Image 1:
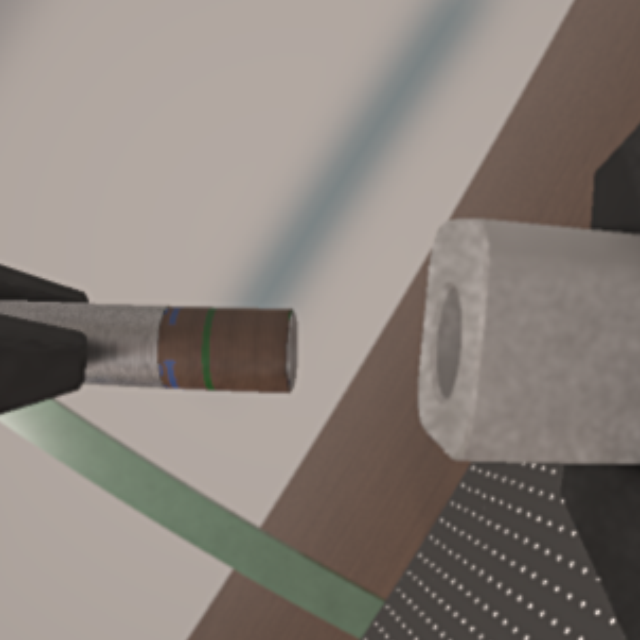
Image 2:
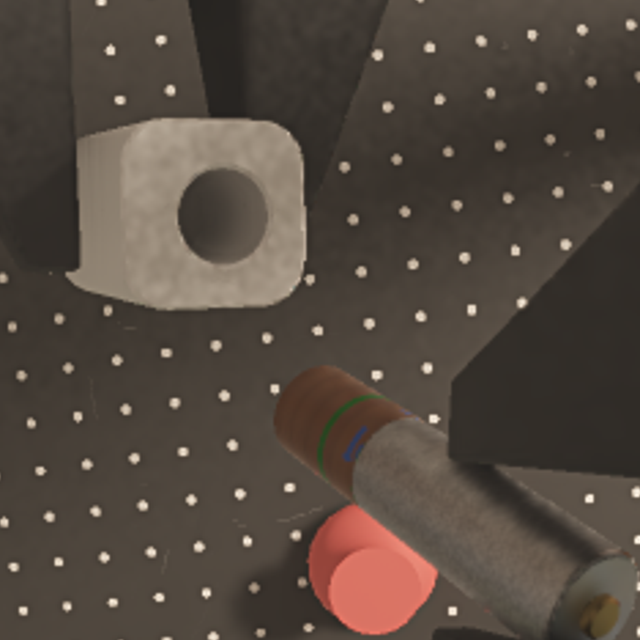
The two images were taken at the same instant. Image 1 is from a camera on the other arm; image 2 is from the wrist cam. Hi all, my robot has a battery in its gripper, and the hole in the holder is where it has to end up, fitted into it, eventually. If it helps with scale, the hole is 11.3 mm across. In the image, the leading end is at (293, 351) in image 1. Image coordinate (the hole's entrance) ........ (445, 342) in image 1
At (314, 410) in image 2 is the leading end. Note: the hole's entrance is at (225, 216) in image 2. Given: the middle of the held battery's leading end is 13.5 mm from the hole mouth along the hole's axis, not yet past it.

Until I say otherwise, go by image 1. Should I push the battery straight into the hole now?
No. Tilt the battery's back end 3° toward the top of the picture and 11° nearer to the camera, pivoting on its leading end. Move the battery 2 mm toward the top of the picture and 21 mm nearer to the camera. Then push it straight in.

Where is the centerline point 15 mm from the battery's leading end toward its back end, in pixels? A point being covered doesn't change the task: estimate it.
(175, 347)

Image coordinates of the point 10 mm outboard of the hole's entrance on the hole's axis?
(347, 336)

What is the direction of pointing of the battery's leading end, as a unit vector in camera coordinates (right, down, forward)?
[0.99, 0.01, -0.11]

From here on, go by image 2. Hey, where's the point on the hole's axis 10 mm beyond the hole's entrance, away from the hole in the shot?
(261, 217)

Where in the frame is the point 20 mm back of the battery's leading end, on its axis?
(422, 486)

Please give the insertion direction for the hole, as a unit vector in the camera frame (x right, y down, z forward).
[-0.27, -0.22, 0.94]

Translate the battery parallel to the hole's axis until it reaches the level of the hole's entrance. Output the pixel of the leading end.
(262, 390)

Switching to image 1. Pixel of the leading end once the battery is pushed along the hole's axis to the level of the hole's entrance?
(401, 358)
